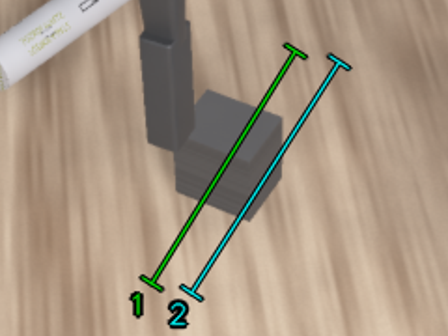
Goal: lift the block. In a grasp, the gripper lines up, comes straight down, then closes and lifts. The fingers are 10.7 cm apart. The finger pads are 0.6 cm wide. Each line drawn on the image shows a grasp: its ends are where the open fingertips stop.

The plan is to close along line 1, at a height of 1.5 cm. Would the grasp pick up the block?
Yes
